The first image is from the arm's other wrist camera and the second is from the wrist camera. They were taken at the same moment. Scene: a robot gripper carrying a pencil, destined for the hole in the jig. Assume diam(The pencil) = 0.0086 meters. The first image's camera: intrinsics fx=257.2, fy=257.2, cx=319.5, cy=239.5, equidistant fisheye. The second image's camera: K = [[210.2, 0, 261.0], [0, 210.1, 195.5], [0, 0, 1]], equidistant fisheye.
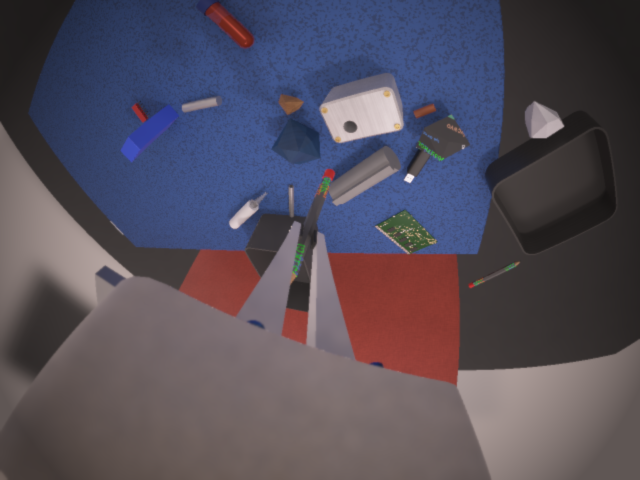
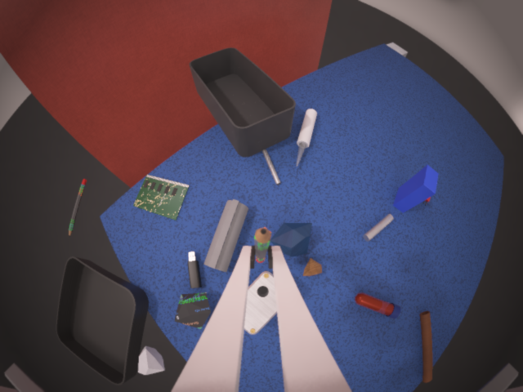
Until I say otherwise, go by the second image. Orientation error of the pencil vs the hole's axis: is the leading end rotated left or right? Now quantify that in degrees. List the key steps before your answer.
Leading end at (260, 258)
50 mm back along its center line: (261, 251)
If it were straight, that would be at (259, 252)
The difference has a component of 1.4 px right
At about 1.41 px/mm, that's 1.4 / 1.41 = 1.0 mm
Its rear end leans asin(1.0 / 50) = 1° that way, so its leading end points left
So: 1° left

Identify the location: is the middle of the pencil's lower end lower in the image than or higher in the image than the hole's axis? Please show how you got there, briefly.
Leading end at (260, 258), hole at (262, 291)
Gap along the axis ≈ 28.1 mm
Pushed straight in, it lands at (260, 260)
Its miss has a component of 31.1 px toward the top of the picture
Scale that way ≈ 0.92 px/mm
Offset = 31.1 / 0.92 = 33.8 mm
So: higher

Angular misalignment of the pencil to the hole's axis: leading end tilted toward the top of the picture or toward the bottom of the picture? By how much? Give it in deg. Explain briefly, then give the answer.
Leading end at (260, 258)
50 mm back along its center line: (261, 251)
If it were straight, that would be at (259, 252)
The difference has a component of 1.4 px toward the top of the picture
At about 1.39 px/mm, that's 1.4 / 1.39 = 1.0 mm
Its rear end leans asin(1.0 / 50) = 1° that way, so its leading end points toward the bottom of the picture
So: 1° down
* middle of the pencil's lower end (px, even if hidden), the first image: (330, 172)
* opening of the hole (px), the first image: (350, 127)
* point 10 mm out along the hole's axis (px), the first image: (348, 132)
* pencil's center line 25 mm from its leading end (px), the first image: (322, 190)
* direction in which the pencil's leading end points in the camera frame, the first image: [0.26, -0.78, 0.57]
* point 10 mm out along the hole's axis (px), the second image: (262, 292)
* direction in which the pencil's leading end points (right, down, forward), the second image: [-0.02, 0.39, 0.92]
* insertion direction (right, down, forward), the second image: [0.00, 0.37, 0.93]
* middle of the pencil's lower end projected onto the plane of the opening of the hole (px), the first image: (336, 154)
